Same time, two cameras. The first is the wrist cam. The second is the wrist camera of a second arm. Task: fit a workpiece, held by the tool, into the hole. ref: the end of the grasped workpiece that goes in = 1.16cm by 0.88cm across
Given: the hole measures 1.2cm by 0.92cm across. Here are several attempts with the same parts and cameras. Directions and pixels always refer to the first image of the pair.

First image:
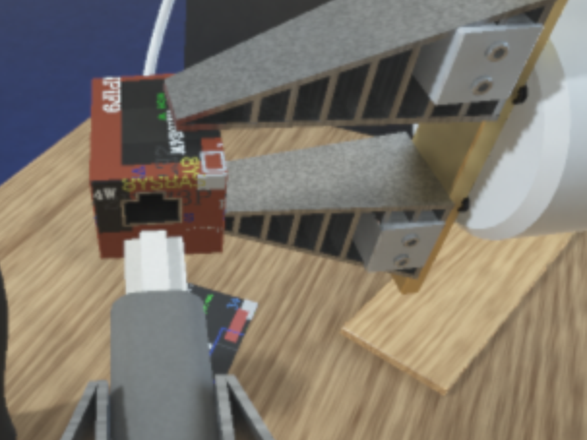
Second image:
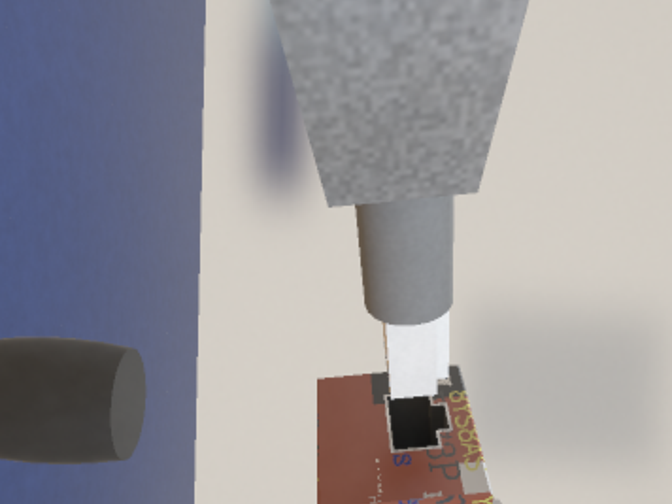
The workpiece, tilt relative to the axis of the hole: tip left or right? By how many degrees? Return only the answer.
0°

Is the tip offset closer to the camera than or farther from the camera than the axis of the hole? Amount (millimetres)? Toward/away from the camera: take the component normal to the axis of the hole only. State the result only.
0 mm

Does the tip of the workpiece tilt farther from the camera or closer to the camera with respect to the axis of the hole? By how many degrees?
0°

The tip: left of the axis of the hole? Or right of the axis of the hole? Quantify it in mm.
0 mm
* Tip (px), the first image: [153, 248]
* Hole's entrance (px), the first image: [151, 211]
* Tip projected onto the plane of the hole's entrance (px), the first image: [151, 211]

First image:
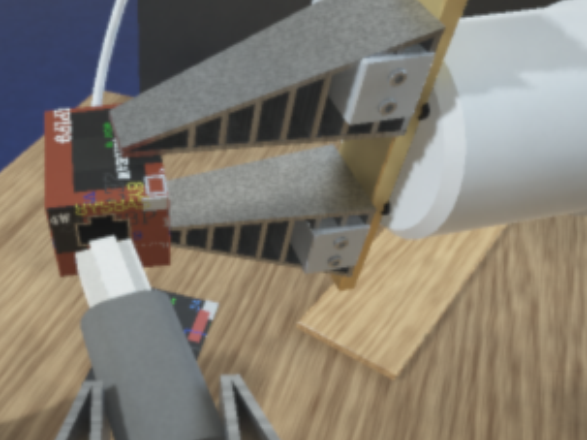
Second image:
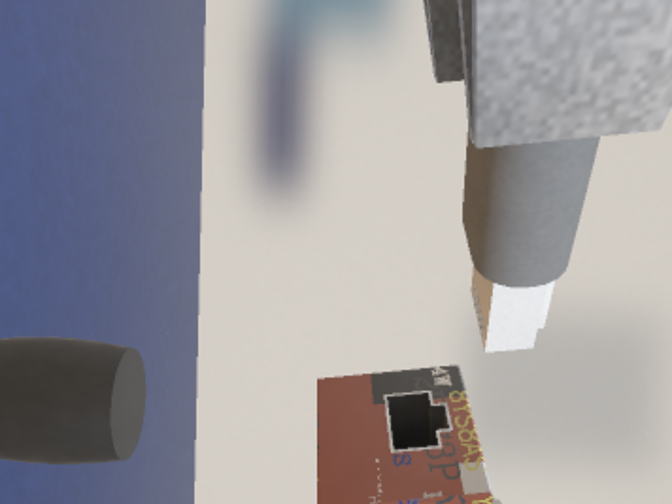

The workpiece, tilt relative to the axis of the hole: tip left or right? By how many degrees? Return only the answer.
Left, 12°

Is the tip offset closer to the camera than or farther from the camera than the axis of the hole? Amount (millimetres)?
Closer, 13 mm

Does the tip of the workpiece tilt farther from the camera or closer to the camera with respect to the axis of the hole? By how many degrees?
0°

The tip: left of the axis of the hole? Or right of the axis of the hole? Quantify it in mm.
0 mm
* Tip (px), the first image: [104, 255]
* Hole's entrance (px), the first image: [103, 232]
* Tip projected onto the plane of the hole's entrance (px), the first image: [98, 192]

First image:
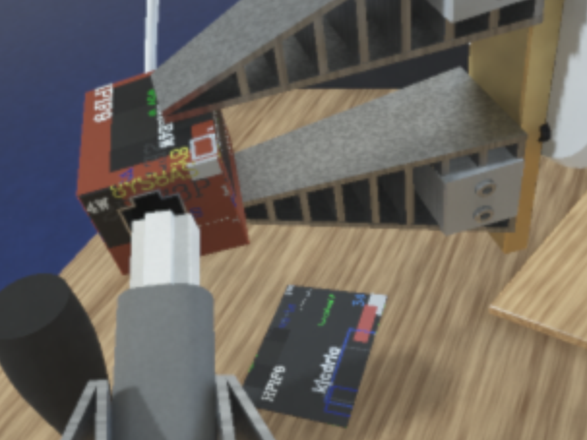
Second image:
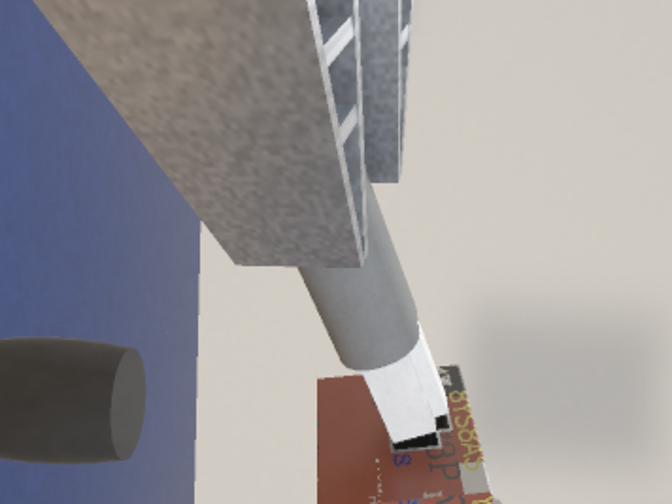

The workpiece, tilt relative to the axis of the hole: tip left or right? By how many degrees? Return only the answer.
Right, 3°

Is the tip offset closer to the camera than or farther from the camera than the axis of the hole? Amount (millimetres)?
Closer, 1 mm

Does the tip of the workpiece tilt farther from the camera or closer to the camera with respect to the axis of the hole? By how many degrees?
Closer, 17°

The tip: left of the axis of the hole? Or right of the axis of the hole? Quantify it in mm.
Right, 2 mm
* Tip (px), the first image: [166, 225]
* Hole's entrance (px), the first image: [154, 214]
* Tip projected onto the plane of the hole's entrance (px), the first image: [165, 211]

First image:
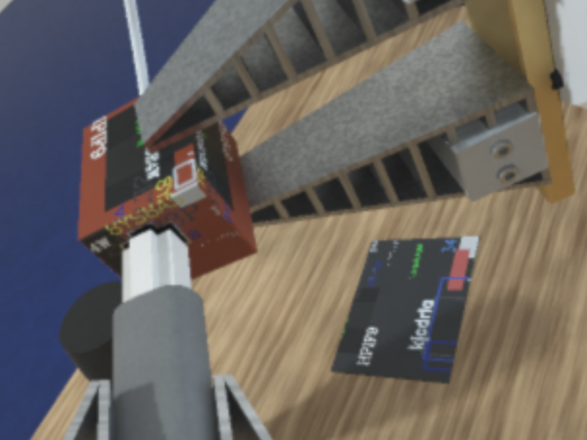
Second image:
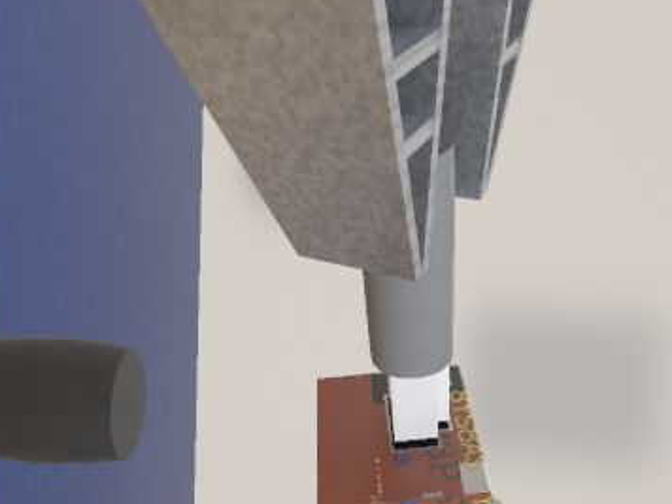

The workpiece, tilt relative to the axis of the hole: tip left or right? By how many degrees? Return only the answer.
0°

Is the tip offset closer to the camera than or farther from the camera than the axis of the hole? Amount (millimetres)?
0 mm

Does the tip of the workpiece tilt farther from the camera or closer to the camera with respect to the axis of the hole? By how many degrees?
0°

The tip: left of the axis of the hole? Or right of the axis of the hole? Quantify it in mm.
0 mm
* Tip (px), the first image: [154, 248]
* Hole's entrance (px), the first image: [155, 243]
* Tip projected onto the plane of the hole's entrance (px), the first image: [154, 243]

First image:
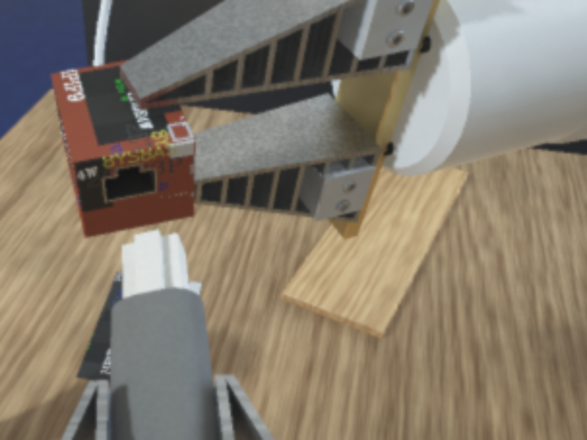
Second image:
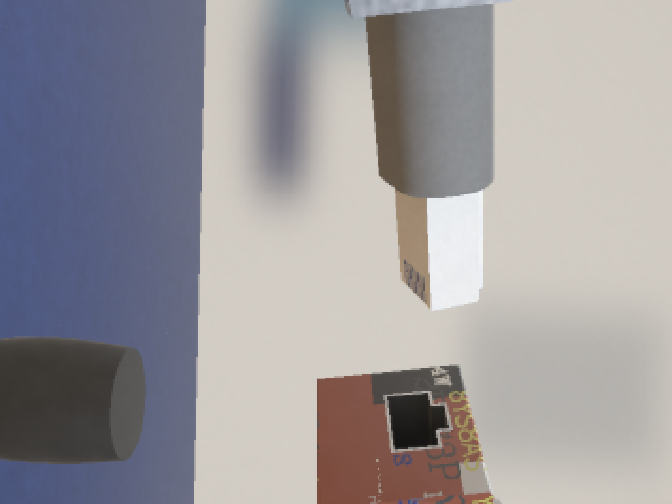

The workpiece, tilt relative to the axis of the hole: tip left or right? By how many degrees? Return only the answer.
Right, 11°

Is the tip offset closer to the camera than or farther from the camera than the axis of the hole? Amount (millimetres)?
Closer, 4 mm
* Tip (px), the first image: [154, 248]
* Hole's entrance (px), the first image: [130, 185]
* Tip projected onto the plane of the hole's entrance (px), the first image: [129, 171]
